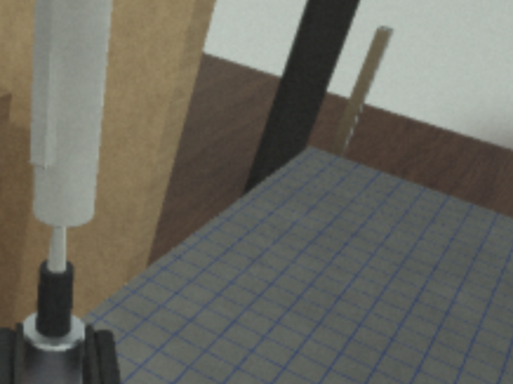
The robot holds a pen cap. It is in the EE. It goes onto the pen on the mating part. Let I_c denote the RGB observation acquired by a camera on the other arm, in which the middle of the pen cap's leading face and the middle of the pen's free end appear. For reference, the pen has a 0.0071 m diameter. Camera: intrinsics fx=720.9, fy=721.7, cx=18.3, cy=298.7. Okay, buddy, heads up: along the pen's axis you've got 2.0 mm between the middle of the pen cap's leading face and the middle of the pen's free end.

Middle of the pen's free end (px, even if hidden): (59, 223)
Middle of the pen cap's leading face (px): (63, 213)
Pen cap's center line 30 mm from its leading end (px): (73, 36)
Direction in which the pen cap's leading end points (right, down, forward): [-0.02, 0.82, 0.57]
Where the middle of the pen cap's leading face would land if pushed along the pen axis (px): (62, 223)
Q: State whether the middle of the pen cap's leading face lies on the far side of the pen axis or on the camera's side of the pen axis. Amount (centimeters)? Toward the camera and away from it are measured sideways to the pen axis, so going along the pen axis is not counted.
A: 0.0 cm
